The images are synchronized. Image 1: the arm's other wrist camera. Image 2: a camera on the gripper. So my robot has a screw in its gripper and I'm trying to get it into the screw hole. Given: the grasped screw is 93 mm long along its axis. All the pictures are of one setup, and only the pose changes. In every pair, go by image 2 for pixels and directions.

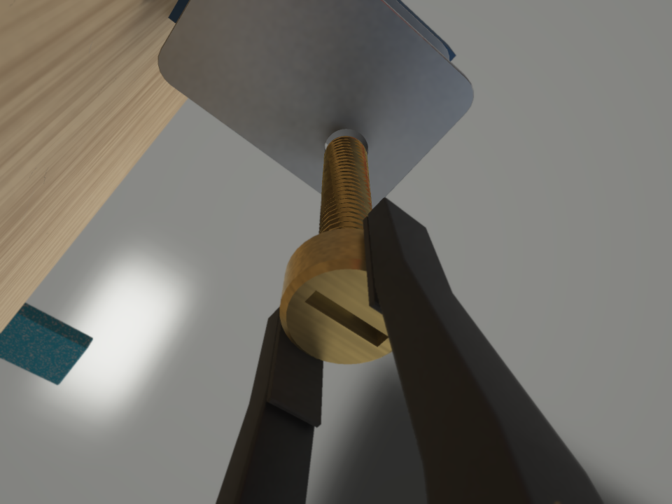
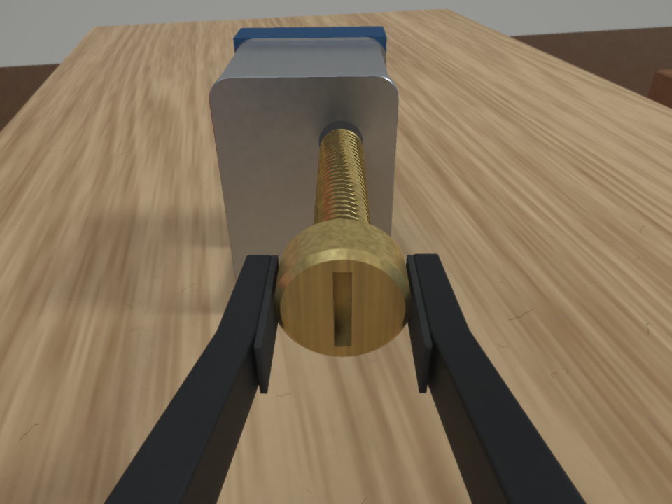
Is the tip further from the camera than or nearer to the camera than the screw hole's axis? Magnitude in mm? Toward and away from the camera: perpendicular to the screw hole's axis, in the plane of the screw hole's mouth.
further, 0.2 mm
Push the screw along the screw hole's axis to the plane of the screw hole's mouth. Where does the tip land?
[341, 143]
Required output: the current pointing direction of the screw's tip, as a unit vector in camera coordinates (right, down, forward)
[0.01, -0.55, 0.84]

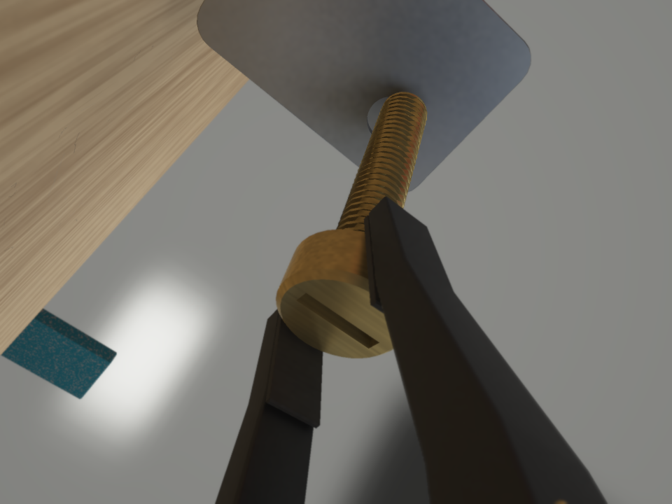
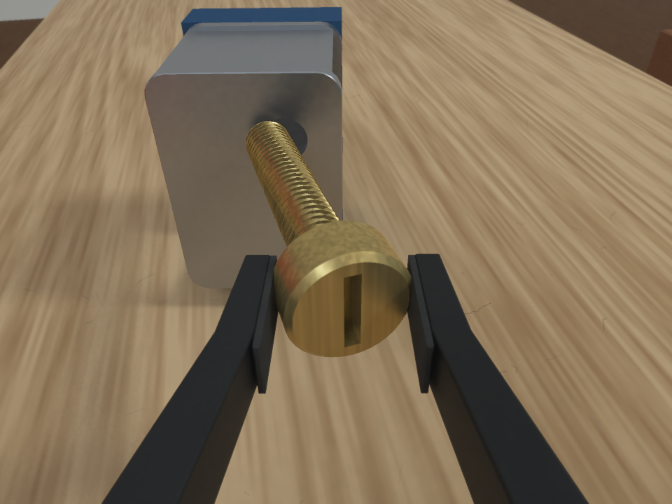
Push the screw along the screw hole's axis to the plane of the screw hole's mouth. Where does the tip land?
[268, 137]
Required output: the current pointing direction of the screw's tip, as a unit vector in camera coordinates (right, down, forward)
[-0.30, -0.57, 0.77]

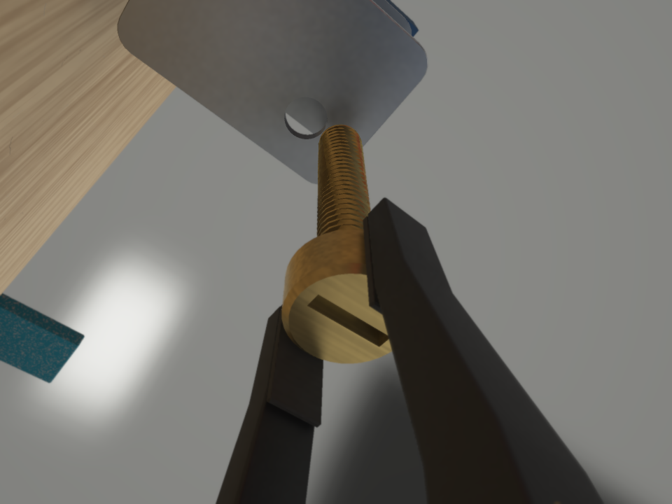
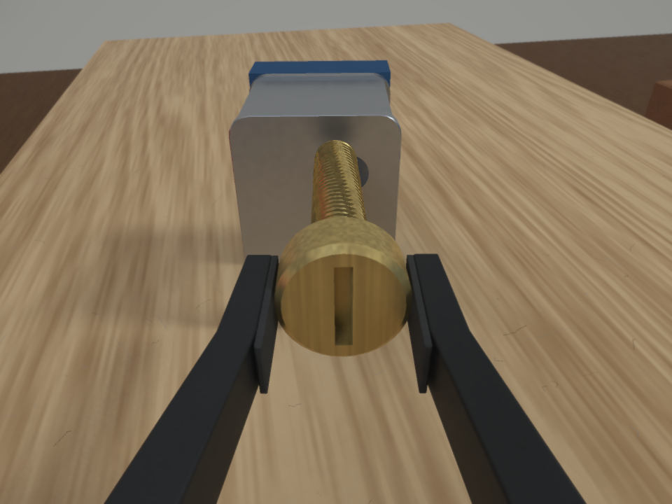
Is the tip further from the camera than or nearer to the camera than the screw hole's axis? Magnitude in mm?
nearer, 12.9 mm
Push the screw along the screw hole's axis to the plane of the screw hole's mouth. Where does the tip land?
[335, 143]
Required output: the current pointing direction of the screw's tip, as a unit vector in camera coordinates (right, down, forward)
[-0.02, -0.50, 0.87]
